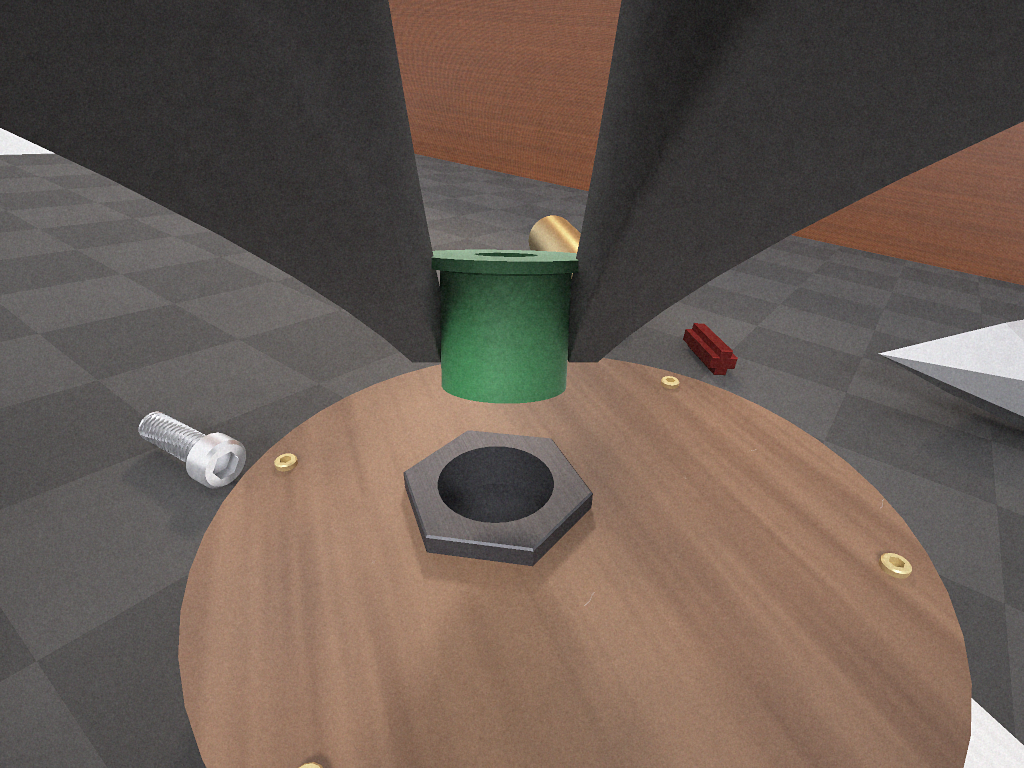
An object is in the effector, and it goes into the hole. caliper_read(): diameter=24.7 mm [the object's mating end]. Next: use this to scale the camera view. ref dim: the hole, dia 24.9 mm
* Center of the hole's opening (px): (495, 481)
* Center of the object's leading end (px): (503, 384)
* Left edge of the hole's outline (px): (437, 481)
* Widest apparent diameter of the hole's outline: 116 px
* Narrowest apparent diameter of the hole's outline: 76 px
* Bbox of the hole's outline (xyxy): [438, 446, 553, 522]
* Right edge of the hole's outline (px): (553, 480)
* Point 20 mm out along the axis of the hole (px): (495, 402)
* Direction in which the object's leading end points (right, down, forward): [-0.02, 0.96, 0.27]
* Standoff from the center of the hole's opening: 23 mm
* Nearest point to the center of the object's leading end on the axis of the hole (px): (494, 391)
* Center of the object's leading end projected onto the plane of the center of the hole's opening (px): (503, 473)
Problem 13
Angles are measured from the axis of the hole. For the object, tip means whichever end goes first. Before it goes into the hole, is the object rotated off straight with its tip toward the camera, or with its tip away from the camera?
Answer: It's rotated with its tip toward the camera.
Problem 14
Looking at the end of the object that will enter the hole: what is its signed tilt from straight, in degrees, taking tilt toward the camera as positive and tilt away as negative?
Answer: 14°
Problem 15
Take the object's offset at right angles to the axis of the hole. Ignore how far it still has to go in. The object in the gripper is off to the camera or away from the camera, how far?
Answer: Away from the camera, 3 mm.
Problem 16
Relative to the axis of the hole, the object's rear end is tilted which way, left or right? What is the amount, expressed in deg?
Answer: 1° right
